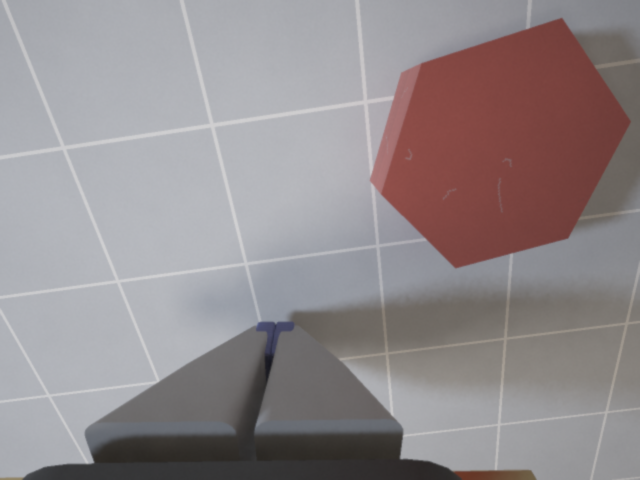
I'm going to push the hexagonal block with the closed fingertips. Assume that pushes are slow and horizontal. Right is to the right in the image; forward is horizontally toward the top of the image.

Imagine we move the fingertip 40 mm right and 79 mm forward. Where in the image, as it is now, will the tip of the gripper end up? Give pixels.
(403, 114)

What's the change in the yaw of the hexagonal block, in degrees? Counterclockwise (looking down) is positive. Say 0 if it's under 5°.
-43

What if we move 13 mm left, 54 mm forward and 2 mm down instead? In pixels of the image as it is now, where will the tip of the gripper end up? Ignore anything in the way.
(229, 198)
